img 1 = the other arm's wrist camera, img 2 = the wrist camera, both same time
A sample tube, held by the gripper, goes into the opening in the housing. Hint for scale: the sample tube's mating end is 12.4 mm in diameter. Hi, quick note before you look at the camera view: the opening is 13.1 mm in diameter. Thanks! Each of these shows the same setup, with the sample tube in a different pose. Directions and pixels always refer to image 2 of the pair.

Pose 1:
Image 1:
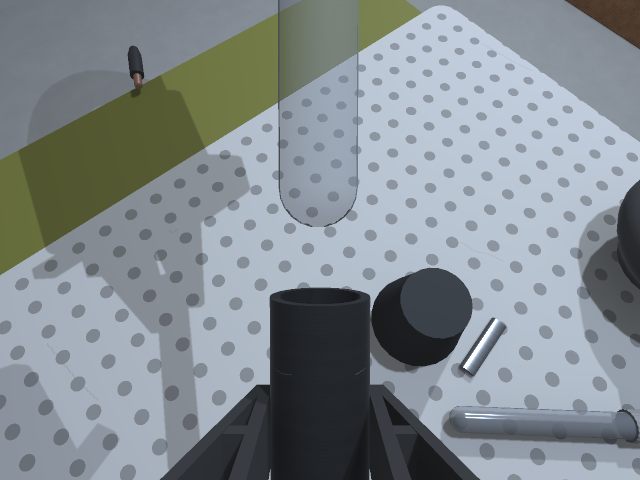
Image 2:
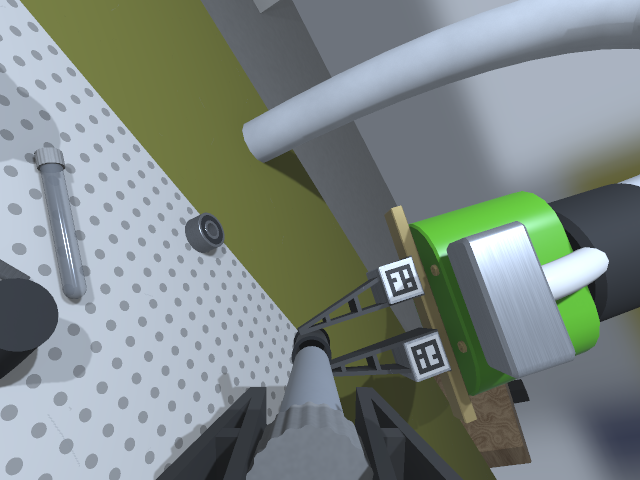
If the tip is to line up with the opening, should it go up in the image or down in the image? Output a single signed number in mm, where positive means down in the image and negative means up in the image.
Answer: -0.3
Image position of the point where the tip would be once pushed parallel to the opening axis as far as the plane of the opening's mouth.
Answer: (311, 357)
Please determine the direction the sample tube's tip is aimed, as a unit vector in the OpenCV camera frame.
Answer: [-0.02, 0.15, 0.99]

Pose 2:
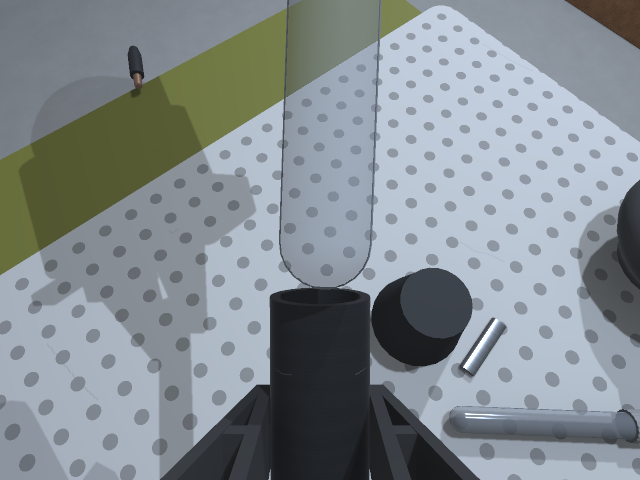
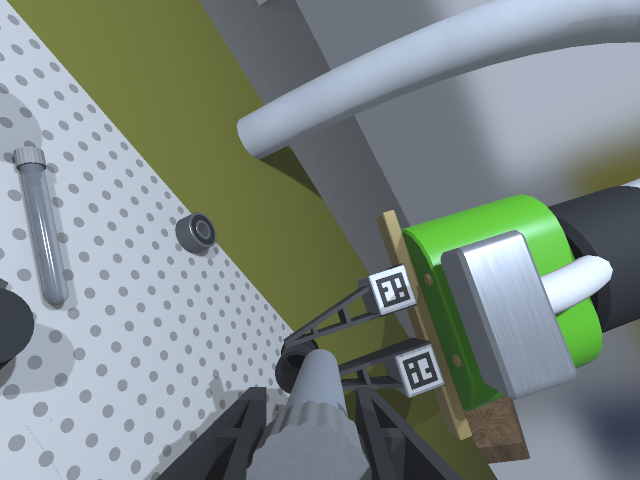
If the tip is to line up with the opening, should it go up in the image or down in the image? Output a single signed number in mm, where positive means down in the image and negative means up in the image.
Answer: 3.3
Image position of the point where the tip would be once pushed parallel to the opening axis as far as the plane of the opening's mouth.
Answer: (320, 363)
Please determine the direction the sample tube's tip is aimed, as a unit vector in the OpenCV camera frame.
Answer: [0.01, 0.16, 0.99]
